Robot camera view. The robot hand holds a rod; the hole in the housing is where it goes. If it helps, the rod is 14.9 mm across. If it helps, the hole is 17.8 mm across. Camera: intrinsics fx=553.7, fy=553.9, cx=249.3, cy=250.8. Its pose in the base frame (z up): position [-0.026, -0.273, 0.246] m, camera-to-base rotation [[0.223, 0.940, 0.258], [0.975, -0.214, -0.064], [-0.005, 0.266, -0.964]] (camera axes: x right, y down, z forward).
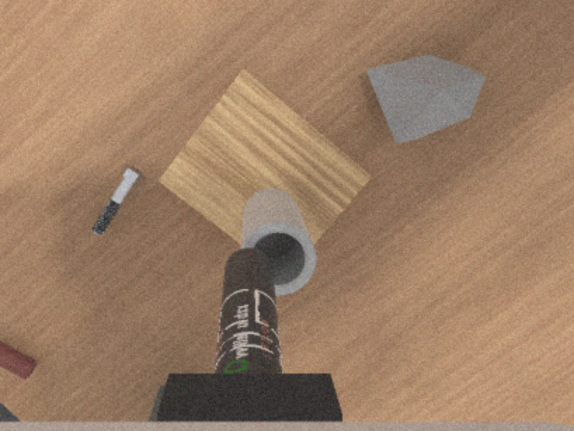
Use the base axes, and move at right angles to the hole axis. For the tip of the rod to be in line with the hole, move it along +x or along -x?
+x

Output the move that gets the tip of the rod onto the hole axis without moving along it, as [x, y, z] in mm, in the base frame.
[1.8, 9.3, 0.0]

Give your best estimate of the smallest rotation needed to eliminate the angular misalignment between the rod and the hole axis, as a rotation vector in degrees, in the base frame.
[-1, -7, 0]

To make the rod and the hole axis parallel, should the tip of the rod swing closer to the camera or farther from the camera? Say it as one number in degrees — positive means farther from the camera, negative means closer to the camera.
7

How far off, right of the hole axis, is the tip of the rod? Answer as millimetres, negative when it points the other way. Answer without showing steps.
-9.5

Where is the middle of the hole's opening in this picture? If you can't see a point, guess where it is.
(278, 259)

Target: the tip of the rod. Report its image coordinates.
(248, 270)

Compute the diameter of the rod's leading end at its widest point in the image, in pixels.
48 px

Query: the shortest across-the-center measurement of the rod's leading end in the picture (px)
44 px

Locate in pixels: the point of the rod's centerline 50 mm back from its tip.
(248, 361)

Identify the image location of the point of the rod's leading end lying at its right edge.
(272, 268)

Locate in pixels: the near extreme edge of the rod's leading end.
(247, 247)

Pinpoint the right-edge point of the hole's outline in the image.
(305, 258)

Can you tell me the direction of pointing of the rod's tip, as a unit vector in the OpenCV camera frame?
[0.00, -0.38, 0.93]

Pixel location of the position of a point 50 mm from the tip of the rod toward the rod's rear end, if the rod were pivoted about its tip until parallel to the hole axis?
(247, 338)

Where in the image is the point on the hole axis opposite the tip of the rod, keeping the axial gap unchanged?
(279, 269)

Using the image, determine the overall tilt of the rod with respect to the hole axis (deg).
7°
